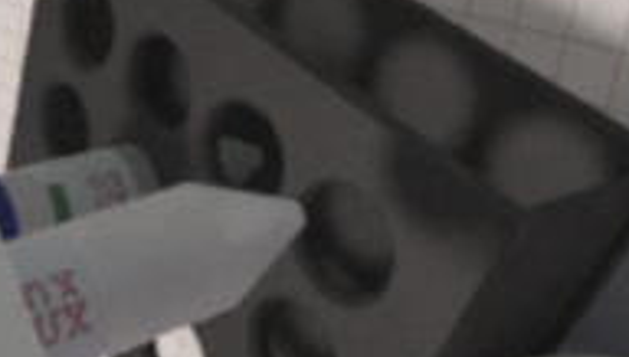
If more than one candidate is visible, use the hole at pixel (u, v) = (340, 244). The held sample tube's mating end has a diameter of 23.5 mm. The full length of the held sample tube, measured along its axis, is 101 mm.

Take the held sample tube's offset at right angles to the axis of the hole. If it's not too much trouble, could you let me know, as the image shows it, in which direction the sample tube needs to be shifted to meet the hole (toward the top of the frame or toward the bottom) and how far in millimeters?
Toward the bottom of the frame, 8.0 mm
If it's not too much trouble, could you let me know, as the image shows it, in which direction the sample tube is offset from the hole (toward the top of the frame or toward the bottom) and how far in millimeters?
Toward the top of the frame, 8.0 mm
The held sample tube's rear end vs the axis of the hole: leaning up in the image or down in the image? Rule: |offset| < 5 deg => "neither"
neither
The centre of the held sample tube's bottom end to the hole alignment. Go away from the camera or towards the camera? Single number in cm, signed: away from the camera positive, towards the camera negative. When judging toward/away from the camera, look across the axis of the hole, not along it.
1.24
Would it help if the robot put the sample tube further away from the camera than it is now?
Yes
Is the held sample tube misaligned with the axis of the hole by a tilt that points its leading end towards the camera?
Yes
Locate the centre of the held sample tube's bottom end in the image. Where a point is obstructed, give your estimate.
(292, 215)
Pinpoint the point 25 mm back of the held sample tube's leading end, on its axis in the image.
(184, 254)
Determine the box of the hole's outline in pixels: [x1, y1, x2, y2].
[296, 186, 389, 301]
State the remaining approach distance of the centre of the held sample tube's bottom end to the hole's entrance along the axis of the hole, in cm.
2.12 cm
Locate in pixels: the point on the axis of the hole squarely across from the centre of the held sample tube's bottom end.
(262, 268)
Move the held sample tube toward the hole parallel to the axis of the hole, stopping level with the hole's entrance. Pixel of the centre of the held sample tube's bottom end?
(373, 191)
